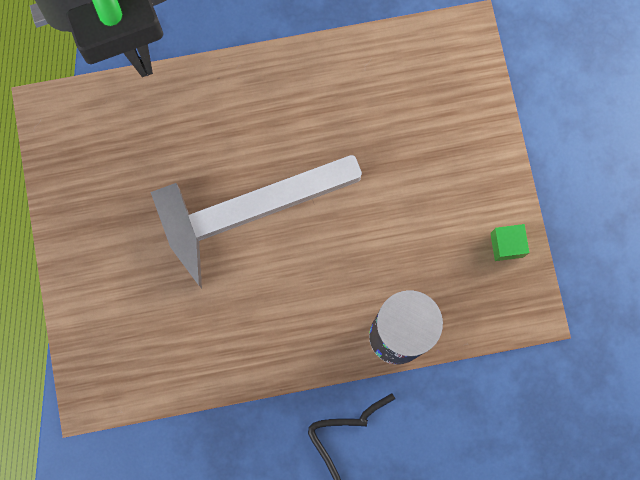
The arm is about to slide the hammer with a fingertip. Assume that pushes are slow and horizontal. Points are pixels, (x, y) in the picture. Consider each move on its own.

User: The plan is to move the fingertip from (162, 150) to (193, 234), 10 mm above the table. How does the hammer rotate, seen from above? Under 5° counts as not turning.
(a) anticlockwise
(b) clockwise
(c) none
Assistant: c

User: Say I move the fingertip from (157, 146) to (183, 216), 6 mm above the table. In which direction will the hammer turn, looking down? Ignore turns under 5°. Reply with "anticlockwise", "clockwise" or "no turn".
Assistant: no turn

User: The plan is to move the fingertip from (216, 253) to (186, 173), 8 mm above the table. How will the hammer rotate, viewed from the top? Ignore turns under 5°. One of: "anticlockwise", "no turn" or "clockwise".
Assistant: anticlockwise

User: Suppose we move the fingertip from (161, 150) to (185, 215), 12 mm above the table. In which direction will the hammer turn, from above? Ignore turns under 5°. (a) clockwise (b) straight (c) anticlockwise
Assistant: b

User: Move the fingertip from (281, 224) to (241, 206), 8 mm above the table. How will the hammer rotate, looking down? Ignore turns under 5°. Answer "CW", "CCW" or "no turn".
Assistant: CCW

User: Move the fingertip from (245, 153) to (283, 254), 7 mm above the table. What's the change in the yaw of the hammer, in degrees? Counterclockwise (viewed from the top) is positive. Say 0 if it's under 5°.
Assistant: -41

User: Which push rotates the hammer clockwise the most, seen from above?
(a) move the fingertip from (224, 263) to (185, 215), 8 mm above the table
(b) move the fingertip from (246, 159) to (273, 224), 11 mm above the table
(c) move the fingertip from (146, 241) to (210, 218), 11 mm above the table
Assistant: (b)

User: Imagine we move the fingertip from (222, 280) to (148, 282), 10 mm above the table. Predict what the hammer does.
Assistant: It slides, and turns clockwise by about 45° (seen from above).

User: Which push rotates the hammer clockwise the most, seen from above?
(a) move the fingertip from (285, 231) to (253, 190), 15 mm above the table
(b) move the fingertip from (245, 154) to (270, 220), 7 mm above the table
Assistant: (b)

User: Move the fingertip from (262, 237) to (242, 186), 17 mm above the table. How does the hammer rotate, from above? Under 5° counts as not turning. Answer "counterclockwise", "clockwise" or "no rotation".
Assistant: counterclockwise
